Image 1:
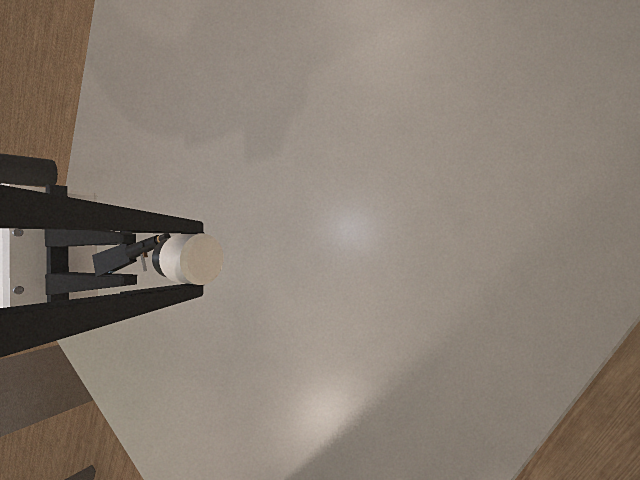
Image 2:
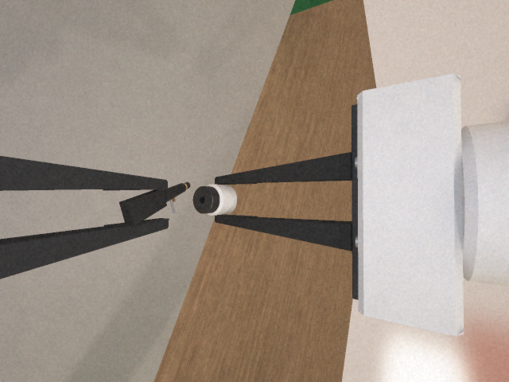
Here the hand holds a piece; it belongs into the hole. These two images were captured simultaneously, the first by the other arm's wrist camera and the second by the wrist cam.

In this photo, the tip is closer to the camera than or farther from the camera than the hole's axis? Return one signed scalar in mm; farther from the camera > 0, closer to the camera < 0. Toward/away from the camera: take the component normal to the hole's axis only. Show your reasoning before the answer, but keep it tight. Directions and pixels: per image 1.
Image 1: tip at (167, 236), hole at (170, 257)
Image 2: tip at (187, 184), hole at (202, 199)
Let g be the gap along the axis, d the offset away from image 1's camera, and s the offset downward in image 1
s ≈ -9.2 mm
In image 1 it looks 2.1 mm out along the axis: 0.53 g - 0.85 d - 0.05 s = 2.1
In image 2 it looks 8.4 mm out along the axis: 0.7 g + 0.71 d - 0.01 s = 8.4
Solving: g = 8.5 mm, d = 3.4 mm
Answer: 3.4
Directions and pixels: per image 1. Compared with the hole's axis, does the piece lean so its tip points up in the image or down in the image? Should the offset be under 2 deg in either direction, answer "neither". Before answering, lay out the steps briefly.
Tip at (167, 236)
30 mm back along its center line: (122, 255)
If it were straight, that would be at (134, 237)
The difference has a component of 18.8 px down in the image
At about 2.01 px/mm, that's 18.8 / 2.01 = 9.4 mm
Its rear end leans asin(9.4 / 30) = 18° that way, so its tip points up in the image
Answer: up
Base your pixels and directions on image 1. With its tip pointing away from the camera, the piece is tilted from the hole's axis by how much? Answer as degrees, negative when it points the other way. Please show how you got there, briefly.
Tip at (167, 236)
30 mm back along its center line: (122, 255)
If it were straight, that would be at (134, 237)
The difference has a component of 12.7 px closer to the camera
At about 2.09 px/mm, that's 12.7 / 2.09 = 6.1 mm
Its rear end leans asin(6.1 / 30) = 12° that way, so its tip points farther from the camera
Answer: 12
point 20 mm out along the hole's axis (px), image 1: (146, 256)
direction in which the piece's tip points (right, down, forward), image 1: [0.89, -0.30, -0.35]
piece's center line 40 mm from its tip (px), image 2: (139, 208)
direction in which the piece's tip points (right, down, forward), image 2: [0.34, -0.29, 0.90]
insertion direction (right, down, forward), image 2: [0.55, 0.01, 0.83]
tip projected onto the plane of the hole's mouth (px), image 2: (198, 185)
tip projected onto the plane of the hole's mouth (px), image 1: (178, 236)
